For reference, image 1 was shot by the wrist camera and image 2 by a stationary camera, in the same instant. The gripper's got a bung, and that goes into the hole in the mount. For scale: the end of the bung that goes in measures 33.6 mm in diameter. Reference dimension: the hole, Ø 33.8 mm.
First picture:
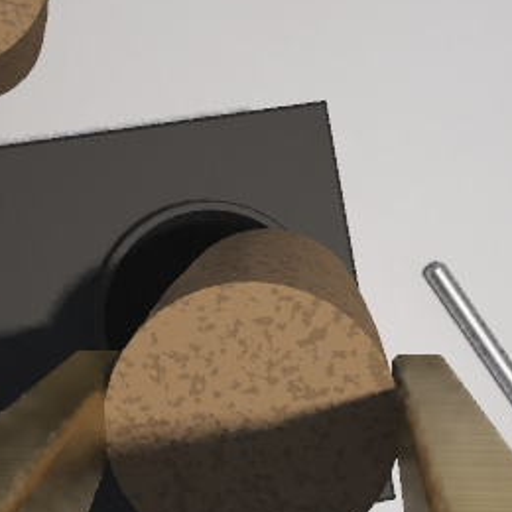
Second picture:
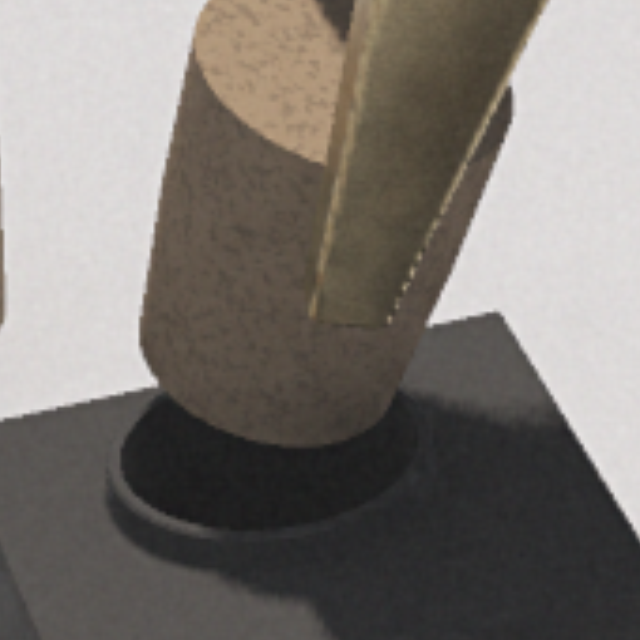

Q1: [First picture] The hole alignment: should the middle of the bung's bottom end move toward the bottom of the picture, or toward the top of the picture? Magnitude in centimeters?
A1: Up, 0.12 cm

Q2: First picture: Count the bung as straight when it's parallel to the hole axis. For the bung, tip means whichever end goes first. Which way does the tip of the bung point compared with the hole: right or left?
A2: Right

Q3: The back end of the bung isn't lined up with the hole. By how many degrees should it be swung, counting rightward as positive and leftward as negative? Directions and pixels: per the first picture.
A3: +10°

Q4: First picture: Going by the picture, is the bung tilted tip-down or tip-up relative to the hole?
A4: tip-up

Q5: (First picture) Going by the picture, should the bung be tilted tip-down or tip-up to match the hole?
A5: tip-down
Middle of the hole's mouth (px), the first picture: [211, 315]
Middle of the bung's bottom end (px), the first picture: [268, 322]
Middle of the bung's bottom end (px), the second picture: [267, 356]
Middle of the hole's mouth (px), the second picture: [269, 447]
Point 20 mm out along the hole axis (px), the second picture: [251, 294]
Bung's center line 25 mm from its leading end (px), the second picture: [319, 187]
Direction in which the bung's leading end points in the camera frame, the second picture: [-0.28, 0.68, 0.67]
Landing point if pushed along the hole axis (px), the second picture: [273, 407]
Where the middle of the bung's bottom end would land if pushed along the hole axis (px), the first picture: [262, 322]
